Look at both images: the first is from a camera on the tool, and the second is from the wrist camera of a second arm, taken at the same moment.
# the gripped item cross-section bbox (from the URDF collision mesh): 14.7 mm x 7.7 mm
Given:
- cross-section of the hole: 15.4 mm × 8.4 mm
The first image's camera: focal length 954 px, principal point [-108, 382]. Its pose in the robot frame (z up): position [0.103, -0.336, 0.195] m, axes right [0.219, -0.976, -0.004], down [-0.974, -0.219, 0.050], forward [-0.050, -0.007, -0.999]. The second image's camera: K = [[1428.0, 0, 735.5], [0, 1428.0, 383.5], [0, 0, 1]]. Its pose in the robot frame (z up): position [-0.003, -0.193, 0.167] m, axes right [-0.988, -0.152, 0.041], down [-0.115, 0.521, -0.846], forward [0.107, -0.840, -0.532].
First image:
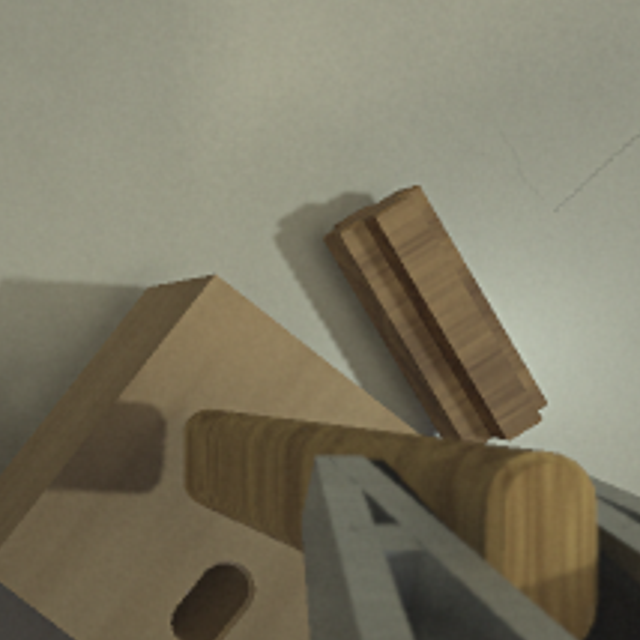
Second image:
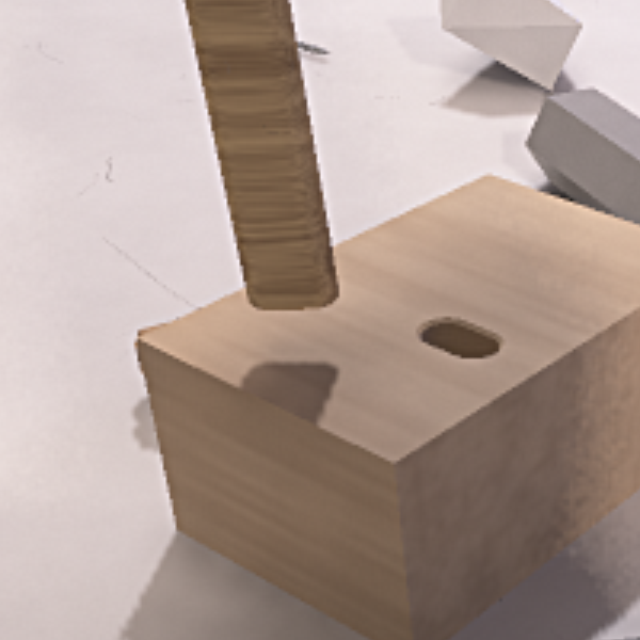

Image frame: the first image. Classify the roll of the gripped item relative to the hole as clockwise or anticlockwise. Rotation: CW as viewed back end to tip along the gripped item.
Anticlockwise

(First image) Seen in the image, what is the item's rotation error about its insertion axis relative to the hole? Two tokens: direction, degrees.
anticlockwise 38

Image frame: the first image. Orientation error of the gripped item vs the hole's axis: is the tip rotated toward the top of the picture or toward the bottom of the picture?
Down

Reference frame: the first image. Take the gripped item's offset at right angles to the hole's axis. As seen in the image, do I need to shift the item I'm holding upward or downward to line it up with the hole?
downward

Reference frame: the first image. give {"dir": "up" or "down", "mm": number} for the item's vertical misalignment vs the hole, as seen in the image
{"dir": "up", "mm": 26}

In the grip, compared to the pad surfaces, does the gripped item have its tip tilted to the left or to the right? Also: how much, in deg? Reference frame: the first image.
Right, 1°

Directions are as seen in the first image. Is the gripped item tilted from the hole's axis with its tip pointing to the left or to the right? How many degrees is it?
Right, 1°
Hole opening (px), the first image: [211, 607]
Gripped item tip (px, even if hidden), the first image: [207, 456]
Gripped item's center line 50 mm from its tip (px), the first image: [361, 501]
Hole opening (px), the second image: [459, 337]
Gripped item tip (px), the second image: [295, 300]
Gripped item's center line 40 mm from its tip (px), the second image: [250, 68]
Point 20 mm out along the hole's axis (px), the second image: [452, 232]
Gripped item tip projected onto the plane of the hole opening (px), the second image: [302, 350]
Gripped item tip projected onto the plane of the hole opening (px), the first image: [188, 449]

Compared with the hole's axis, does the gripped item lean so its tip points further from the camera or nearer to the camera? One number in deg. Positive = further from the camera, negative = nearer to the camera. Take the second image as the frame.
+1

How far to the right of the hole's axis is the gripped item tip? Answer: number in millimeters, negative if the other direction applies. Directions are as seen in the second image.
-26

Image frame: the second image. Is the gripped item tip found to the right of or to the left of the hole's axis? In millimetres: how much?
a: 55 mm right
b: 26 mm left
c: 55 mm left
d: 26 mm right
b
